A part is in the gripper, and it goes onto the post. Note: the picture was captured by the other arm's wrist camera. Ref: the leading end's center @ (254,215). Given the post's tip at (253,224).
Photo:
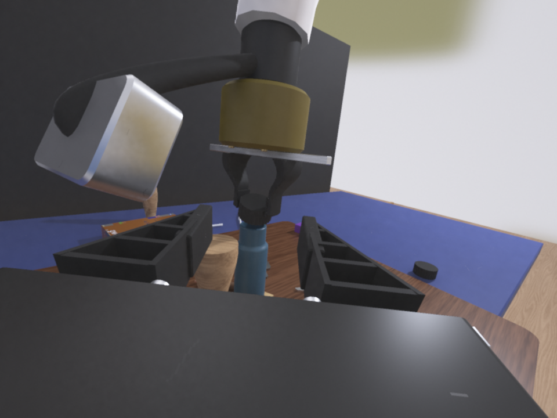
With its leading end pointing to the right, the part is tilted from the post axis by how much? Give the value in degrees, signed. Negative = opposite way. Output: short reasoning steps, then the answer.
Leading end at (254,215)
10 mm back along its center line: (256,206)
If it were straight, that would be at (255,204)
The difference has a component of 1.2 px to the right
At about 1.12 px/mm, that's 1.2 / 1.12 = 1.1 mm
Its upper end leans asin(1.1 / 10) = 6° that way, so its leading end points to the left
=> -6
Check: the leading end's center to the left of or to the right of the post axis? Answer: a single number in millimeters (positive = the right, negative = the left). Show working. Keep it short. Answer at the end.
Leading end at (254,215), post at (253,224)
Gap along the axis ≈ 11.7 mm
Pushed straight on, it lands at (253,227)
Its miss has a component of 0.9 px to the right
Scale that way ≈ 1.07 px/mm
Offset = 0.9 / 1.07 = 0.8 mm
=> 0.8
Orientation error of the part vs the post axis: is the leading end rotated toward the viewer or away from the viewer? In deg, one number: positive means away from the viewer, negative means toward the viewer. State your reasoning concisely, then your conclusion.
If it were straight, the part would be seen about 72° from end-on
It's seen about 56° from end-on
Its upper end leans 72 - 56 = 16° toward the viewer, so its leading end points away from the viewer
=> 16
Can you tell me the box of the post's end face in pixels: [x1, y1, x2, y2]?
[240, 220, 266, 229]
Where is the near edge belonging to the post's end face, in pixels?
(252,229)
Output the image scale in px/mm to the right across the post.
1.1
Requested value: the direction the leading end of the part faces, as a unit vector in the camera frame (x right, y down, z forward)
[-0.20, 0.85, 0.50]
